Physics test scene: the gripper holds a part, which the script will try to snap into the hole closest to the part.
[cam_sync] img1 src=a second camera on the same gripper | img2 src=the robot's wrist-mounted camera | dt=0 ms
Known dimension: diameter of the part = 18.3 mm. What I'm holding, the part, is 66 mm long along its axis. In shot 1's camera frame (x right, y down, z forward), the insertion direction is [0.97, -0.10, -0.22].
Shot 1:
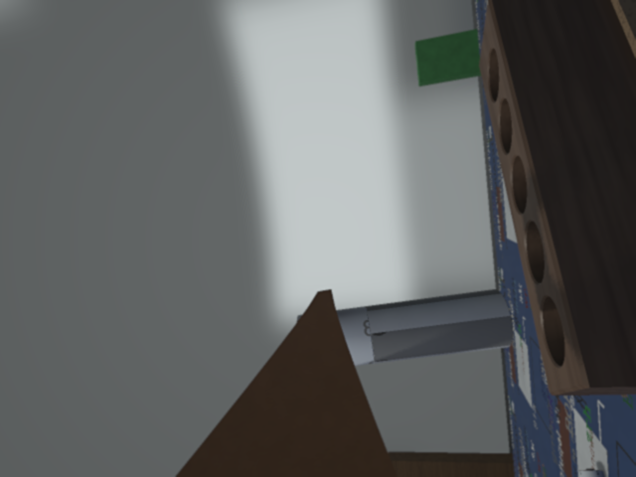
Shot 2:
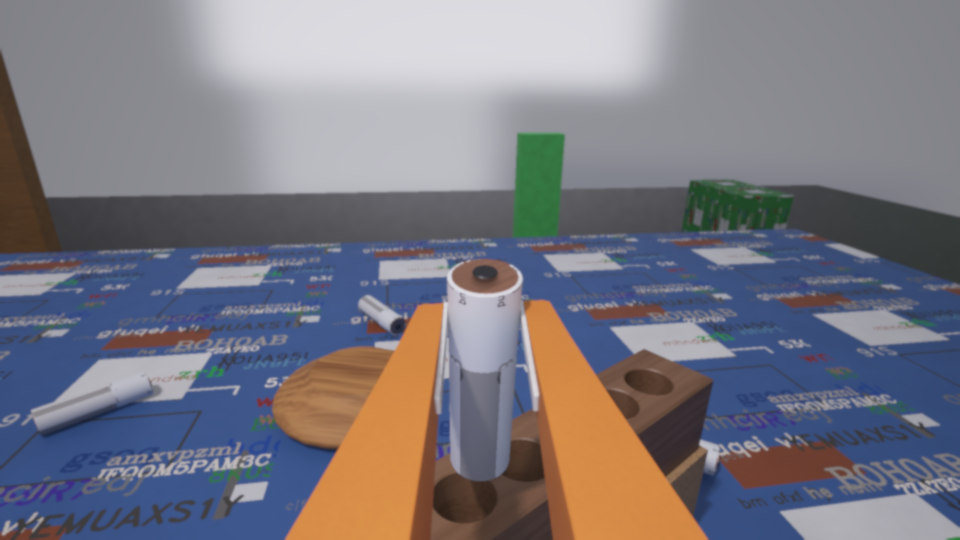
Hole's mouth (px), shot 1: (551, 330)
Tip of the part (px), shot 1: (501, 317)
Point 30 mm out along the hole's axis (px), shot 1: (451, 335)
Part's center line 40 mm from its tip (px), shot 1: (376, 333)
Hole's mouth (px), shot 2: (464, 494)
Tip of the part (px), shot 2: (479, 456)
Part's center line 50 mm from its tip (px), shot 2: (483, 325)
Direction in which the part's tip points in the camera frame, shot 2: [-0.02, 0.86, 0.50]
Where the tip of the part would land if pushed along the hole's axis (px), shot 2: (479, 491)
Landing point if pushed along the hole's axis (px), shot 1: (549, 314)
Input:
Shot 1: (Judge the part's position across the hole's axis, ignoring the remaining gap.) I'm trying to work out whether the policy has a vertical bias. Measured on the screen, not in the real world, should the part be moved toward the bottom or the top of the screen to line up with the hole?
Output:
Bottom
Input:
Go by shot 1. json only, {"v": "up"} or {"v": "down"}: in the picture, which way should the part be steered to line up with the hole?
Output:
{"v": "down"}
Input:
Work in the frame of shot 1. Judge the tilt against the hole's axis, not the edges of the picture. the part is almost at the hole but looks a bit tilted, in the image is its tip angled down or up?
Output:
its tip is angled up.
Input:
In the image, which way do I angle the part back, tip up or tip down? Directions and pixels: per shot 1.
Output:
Tip down
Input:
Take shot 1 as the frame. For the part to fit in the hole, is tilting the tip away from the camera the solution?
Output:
No
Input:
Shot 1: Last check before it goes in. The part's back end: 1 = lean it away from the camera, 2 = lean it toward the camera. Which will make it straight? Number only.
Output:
1
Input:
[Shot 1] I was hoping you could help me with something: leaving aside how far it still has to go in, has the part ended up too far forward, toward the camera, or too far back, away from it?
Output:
forward
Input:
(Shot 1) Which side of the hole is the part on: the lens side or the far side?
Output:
the lens side
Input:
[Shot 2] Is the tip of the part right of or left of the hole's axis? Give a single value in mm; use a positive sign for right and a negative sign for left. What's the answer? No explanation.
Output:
4.8
